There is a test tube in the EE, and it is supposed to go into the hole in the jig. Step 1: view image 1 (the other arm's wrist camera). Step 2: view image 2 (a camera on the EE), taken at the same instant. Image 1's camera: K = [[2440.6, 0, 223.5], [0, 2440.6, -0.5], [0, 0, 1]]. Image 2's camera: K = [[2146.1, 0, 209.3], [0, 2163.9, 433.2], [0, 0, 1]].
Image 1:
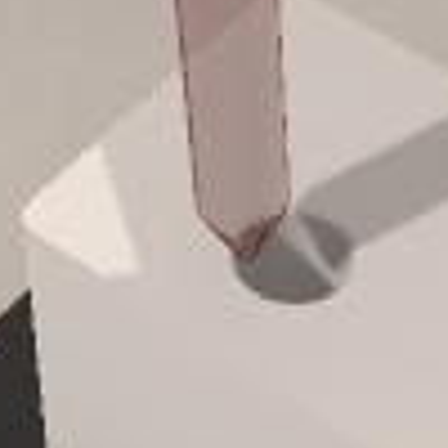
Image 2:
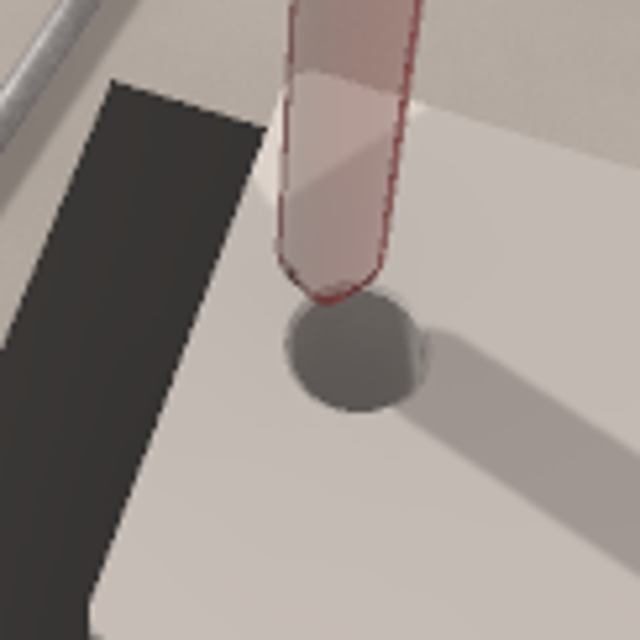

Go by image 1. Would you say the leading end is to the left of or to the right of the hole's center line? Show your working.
Leading end at [246, 252], hole at [294, 253]
Gap along the axis ≈ 1.8 mm
Pushed straight in, it lands at [246, 263]
Its miss has a component of 48.1 px left
Scale that way ≈ 9.56 px/mm
Offset = 48.1 / 9.56 = 5.0 mm
Answer: left
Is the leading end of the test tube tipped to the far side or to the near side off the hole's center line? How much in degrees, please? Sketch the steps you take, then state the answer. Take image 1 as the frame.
If it were straight, the test tube would be seen about 40° from end-on
It's seen about 39° from end-on
Its top leans 40 - 39 = 1° to the near side, so its leading end points to the far side
Answer: far side, 1°
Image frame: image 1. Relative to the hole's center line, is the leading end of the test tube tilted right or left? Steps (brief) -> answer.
Leading end at [246, 252]
30 mm back along its center line: [231, 54]
If it were straight, that would be at [245, 50]
The difference has a component of 14.1 px left
At about 10.5 px/mm, that's 14.1 / 10.5 = 1.3 mm
Its top leans asin(1.3 / 30) = 2° that way, so its leading end points right
Answer: right
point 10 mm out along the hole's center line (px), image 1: [295, 190]
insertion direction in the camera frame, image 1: [0.01, 0.71, 0.70]
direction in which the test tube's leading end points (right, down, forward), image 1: [0.06, 0.70, 0.71]
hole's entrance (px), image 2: [358, 347]
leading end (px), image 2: [326, 295]
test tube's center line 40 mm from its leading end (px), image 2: [352, 37]
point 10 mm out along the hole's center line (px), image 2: [369, 298]
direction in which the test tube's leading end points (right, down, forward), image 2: [0.00, 0.42, 0.91]
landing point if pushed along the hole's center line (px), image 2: [324, 304]
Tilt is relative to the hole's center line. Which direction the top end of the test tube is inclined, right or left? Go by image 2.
It is inclined to the left.
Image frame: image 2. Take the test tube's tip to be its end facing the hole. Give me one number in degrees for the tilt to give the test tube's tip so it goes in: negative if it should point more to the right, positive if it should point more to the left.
+2°
